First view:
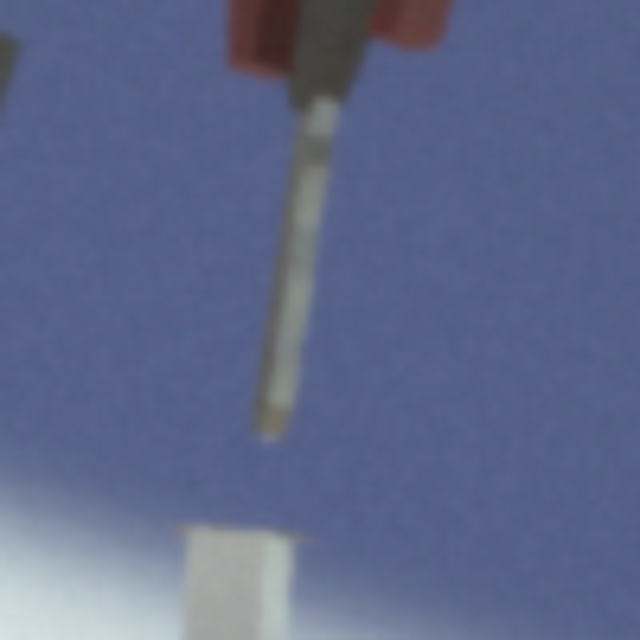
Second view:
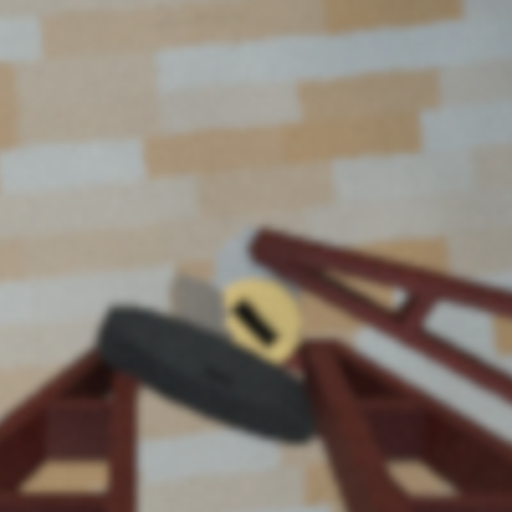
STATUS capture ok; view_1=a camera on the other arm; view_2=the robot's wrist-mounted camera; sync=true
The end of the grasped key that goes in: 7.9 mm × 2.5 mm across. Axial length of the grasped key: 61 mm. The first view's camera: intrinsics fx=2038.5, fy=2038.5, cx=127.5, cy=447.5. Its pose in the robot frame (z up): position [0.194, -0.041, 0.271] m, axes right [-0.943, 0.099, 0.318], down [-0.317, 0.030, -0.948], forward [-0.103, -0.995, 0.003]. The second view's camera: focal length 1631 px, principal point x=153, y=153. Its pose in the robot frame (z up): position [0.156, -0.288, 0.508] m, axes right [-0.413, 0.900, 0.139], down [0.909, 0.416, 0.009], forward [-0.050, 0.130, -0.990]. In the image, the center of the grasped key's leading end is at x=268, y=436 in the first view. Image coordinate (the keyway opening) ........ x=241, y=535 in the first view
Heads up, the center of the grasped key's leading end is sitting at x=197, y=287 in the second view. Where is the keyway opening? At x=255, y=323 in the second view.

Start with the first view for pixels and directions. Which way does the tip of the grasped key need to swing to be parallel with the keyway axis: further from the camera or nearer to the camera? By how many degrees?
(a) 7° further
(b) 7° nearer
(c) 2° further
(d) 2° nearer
d

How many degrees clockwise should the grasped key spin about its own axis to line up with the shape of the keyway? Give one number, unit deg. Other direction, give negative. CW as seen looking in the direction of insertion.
+24

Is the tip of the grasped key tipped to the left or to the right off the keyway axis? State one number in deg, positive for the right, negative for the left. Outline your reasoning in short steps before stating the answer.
Tip at x=268, y=436
30 mm back along its center line: x=313, y=145
If it were straight, that would be at x=288, y=146
The difference has a component of 25.3 px to the right
At about 9.83 px/mm, that's 25.3 / 9.83 = 2.6 mm
Its rear end leans asin(2.6 / 30) = 5° that way, so its tip points to the left
=> -5

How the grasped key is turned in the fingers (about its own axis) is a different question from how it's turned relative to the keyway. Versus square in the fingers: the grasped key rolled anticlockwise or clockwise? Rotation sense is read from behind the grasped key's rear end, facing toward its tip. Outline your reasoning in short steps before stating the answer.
Across its tip, its midline runs from x=256, y=434 to x=281, y=438
Square in the fingers, that would run from x=258, y=434 to x=279, y=438
So it's rolled about 23° clockwise
=> Clockwise

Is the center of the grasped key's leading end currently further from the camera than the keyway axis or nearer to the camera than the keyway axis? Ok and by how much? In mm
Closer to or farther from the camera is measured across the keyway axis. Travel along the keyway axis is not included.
Further, 11.6 mm
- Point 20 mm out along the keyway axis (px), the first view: x=255, y=327
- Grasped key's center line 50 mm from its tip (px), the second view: x=211, y=377
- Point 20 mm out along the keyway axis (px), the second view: x=253, y=363
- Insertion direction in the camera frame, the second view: [0.07, -0.17, 0.98]
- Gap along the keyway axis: 10.8 mm
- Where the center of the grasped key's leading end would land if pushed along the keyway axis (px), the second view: x=200, y=268
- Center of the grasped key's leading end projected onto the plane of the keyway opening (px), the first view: x=261, y=543

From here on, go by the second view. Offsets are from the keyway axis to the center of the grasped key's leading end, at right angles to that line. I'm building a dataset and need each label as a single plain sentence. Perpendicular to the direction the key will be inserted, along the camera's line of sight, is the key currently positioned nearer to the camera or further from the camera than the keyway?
It is positioned nearer to the camera.

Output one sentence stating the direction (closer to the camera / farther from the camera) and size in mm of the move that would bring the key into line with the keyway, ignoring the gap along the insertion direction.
Move it 7.5 mm farther from the camera.
